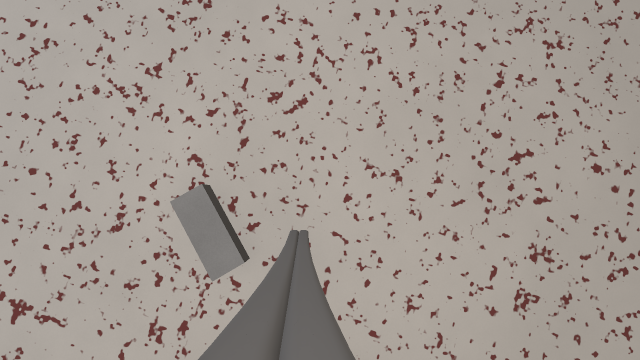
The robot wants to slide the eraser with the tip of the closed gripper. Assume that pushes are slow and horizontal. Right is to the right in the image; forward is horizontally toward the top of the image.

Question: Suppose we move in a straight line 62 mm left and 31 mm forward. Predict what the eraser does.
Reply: It slides, and turns counterclockwise by about 20° (seen from above).

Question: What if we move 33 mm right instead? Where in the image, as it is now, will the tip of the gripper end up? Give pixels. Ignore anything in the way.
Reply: (356, 237)

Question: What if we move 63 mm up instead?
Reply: (286, 264)

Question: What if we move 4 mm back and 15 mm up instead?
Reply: (297, 249)
